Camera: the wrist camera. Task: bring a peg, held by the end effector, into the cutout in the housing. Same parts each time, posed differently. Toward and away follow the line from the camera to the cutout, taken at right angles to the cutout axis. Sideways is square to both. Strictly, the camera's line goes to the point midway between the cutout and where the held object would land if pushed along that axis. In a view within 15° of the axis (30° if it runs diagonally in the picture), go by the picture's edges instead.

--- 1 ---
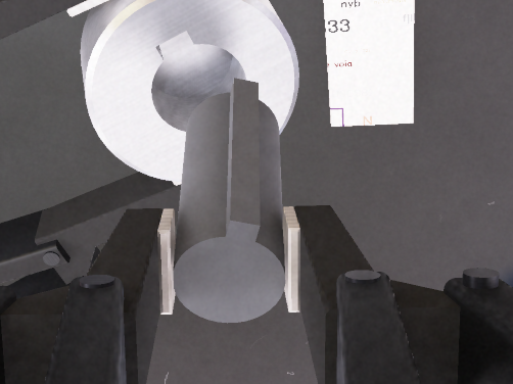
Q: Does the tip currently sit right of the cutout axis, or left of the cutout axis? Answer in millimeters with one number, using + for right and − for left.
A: +3.6
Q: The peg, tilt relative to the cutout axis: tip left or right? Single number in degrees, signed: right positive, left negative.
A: +12
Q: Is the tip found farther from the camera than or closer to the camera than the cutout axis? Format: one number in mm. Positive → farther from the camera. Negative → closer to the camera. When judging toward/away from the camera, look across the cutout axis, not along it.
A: -0.1
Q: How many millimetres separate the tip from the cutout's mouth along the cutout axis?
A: 25.4 mm

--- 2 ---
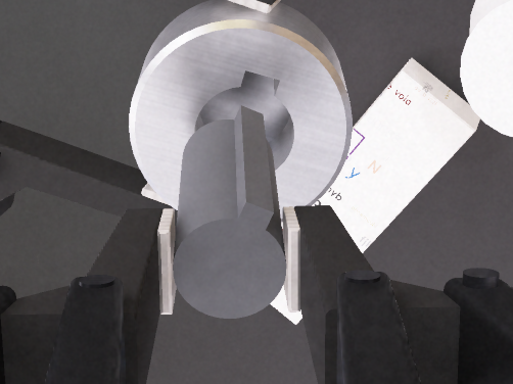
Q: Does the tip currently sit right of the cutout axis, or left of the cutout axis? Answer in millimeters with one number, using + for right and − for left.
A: -3.3
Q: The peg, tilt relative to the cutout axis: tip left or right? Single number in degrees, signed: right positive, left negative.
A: -2
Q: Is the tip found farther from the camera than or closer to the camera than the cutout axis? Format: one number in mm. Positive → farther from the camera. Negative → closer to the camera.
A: +2.1
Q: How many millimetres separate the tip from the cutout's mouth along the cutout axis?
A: 11.7 mm

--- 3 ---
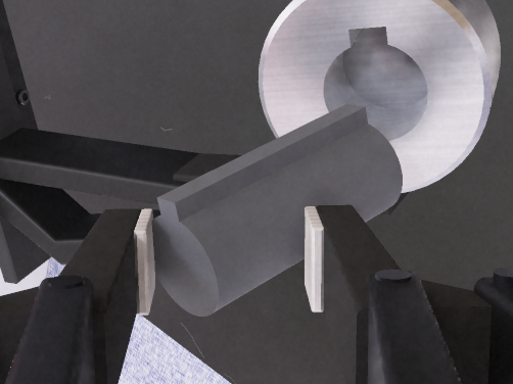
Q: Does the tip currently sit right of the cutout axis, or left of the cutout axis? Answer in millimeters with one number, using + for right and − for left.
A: +4.8
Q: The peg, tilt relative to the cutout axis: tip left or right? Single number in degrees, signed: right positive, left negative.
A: +26
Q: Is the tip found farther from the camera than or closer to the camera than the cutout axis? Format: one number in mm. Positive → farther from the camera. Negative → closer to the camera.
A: +7.5
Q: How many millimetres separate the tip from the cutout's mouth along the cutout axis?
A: 17.6 mm

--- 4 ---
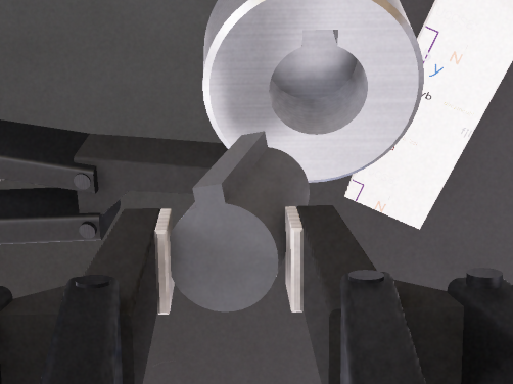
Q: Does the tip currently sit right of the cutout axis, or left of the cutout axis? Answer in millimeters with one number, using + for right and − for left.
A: -14.9
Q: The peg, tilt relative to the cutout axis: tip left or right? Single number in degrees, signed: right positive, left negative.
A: +9
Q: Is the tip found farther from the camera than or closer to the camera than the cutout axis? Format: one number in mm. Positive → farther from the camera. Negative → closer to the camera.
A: +12.5
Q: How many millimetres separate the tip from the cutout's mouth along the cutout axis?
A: 20.5 mm

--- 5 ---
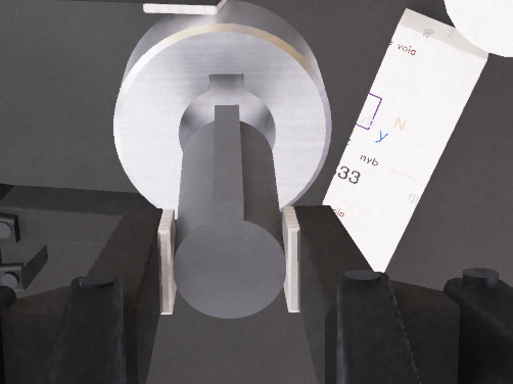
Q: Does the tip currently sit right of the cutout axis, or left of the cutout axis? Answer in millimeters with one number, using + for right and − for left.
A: 0.0
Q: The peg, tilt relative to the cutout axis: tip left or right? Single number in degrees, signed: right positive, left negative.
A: 0
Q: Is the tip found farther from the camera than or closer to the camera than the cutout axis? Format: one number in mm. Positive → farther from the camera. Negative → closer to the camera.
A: 0.0
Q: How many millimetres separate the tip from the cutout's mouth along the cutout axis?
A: 16.8 mm

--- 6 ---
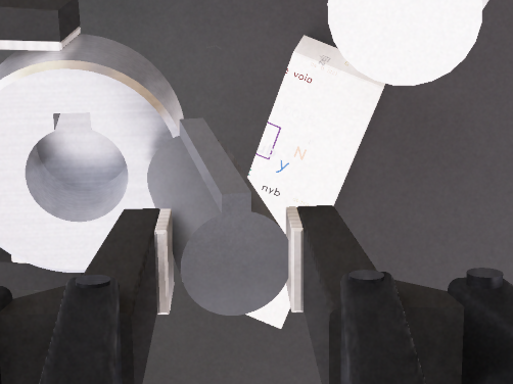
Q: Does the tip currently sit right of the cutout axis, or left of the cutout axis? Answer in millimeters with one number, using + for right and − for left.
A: +24.9
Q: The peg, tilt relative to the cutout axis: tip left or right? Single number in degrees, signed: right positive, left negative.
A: -8
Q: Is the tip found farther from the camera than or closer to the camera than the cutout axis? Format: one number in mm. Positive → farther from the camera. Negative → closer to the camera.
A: -4.0
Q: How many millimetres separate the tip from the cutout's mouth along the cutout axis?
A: 4.4 mm

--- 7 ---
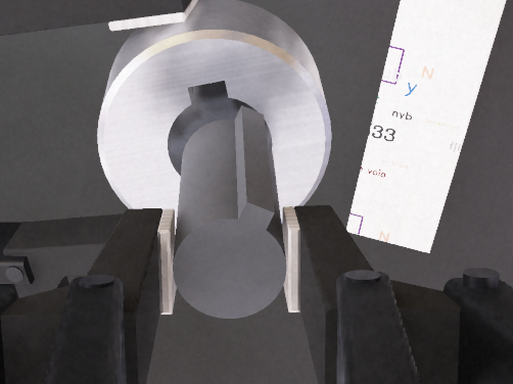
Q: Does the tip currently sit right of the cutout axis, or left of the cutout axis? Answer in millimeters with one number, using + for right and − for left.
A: +1.6
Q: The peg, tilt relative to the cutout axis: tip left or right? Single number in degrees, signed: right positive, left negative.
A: 0
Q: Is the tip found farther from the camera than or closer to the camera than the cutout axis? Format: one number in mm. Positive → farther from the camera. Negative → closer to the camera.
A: +3.6
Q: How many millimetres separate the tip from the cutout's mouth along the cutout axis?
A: 0.8 mm
